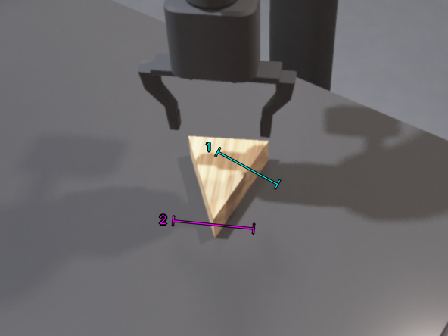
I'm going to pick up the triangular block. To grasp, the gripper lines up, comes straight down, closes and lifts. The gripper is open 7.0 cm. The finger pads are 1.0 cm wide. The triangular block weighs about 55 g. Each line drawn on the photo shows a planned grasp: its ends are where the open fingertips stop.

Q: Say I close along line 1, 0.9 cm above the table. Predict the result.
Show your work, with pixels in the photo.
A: Open fingertips: [217, 151] and [277, 184]
Way in: a finger hits the triangular block at [213, 142].
Answer: A finger hits the triangular block on the way in.
